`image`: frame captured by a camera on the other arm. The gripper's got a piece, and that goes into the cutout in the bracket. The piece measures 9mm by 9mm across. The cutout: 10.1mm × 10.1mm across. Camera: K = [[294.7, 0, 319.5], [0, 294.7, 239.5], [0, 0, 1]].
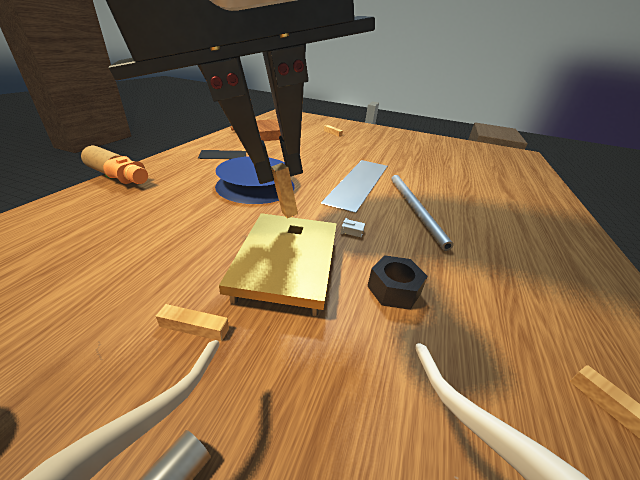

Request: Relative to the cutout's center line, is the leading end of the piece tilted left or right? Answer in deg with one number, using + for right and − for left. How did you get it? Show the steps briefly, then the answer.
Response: Leading end at (290, 213)
30 mm back along its center line: (281, 177)
If it were straight, that would be at (291, 175)
The difference has a component of 9.3 px left
At about 1.49 px/mm, that's 9.3 / 1.49 = 6.2 mm
Its tail end leans asin(6.2 / 30) = 12° that way, so its leading end points right
Answer: +12
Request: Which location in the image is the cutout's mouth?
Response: (295, 229)
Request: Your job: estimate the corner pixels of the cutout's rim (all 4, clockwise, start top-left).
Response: (290, 225), (303, 227), (300, 234), (287, 232)
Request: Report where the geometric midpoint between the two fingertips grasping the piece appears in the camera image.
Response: (280, 175)
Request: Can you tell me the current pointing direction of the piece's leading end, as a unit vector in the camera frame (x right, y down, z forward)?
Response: [0.13, 0.75, 0.64]
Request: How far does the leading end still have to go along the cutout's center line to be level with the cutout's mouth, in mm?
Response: 13.1 mm
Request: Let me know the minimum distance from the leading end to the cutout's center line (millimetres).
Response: 4.4
